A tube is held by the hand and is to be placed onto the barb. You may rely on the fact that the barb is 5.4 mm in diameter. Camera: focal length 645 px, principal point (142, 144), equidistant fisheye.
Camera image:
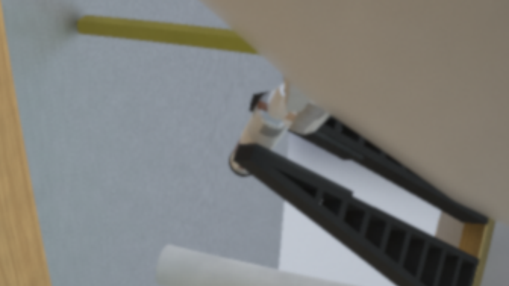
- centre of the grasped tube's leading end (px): (301, 111)
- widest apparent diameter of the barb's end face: 19 px
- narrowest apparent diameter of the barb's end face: 17 px
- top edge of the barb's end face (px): (288, 81)
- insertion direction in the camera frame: [0.02, 0.24, 0.97]
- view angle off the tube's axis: 21°
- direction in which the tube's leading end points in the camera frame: [0.02, 0.24, 0.97]
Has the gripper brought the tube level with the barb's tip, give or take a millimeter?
yes
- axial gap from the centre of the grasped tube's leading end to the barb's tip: 0.1 mm
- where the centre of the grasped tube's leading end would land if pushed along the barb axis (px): (301, 111)
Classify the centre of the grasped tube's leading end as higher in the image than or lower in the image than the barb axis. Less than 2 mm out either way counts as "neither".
lower
